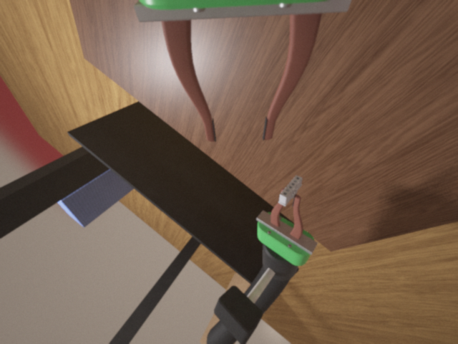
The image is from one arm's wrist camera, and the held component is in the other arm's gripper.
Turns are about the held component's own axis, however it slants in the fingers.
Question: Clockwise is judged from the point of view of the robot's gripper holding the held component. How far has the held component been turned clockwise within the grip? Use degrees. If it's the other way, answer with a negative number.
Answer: 0
